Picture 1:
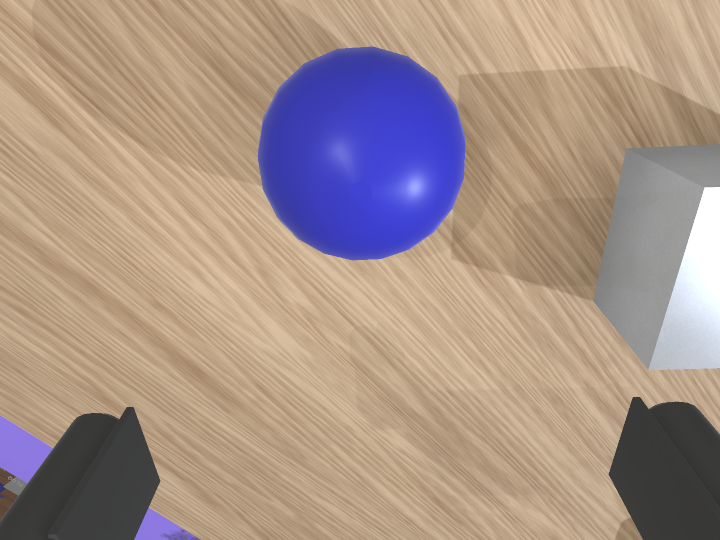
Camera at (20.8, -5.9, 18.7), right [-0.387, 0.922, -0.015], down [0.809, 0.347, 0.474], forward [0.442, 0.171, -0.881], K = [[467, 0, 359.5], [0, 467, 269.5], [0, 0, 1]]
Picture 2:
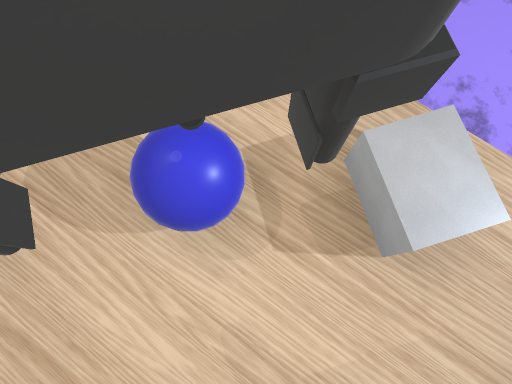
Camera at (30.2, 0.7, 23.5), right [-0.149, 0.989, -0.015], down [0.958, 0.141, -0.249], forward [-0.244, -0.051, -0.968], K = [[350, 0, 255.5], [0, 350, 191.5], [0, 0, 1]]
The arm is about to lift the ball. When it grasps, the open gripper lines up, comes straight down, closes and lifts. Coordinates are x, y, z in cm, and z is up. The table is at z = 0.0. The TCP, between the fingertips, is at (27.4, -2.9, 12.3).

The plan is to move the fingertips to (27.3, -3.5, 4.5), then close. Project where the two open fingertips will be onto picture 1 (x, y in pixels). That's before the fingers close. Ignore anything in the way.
(224, 254) and (494, 246)

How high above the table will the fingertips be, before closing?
4.5 cm

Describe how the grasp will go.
It slips out of the fingers as they lift.

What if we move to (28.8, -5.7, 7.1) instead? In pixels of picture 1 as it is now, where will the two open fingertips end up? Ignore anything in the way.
(115, 307) and (421, 299)

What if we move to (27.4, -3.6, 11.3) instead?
(133, 396) and (566, 387)

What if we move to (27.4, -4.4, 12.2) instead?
(70, 416) and (546, 407)

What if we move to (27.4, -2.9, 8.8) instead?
(203, 337) and (554, 329)

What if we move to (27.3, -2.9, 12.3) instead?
(148, 443) and (620, 435)

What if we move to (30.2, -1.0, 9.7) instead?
(233, 455) and (563, 449)

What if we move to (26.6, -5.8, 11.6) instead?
(20, 345) and (497, 333)
